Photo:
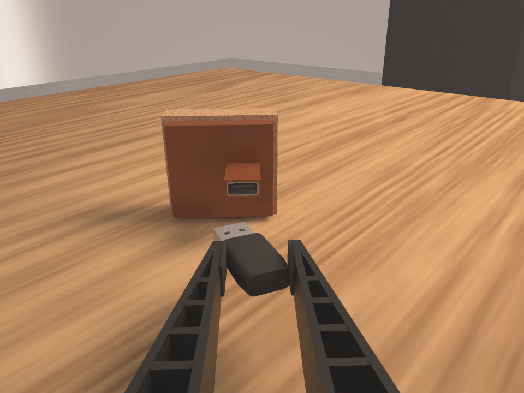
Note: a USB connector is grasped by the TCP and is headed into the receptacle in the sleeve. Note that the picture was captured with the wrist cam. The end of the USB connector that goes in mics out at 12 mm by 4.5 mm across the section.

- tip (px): [229, 230]
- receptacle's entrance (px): [242, 188]
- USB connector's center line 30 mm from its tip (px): [263, 273]
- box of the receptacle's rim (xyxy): [227, 183, 257, 194]
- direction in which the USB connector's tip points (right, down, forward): [-0.39, -0.37, 0.84]
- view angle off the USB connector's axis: 32.7 degrees
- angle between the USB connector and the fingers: 21.9 degrees
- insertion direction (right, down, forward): [-0.02, -0.41, 0.91]
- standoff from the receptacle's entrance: 37 mm
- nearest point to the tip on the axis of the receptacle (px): [240, 229]
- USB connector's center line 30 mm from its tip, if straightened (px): [224, 279]
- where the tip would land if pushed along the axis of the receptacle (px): [233, 189]
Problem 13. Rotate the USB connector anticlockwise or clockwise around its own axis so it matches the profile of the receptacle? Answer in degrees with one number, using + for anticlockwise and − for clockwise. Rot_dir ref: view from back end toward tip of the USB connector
+0.4
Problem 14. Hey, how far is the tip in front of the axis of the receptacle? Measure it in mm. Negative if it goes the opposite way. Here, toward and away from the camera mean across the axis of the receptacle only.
-1
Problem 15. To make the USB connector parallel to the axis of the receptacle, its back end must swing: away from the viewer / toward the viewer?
away
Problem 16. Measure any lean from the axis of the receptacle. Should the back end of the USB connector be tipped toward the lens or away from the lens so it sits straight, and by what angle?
Away from the lens, 2.8°
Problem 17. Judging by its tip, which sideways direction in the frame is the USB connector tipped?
Left
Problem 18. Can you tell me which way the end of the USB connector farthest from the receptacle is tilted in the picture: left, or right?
Right
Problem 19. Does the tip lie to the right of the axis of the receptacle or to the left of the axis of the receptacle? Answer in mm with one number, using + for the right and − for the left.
-4
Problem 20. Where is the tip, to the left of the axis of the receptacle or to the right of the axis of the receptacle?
left
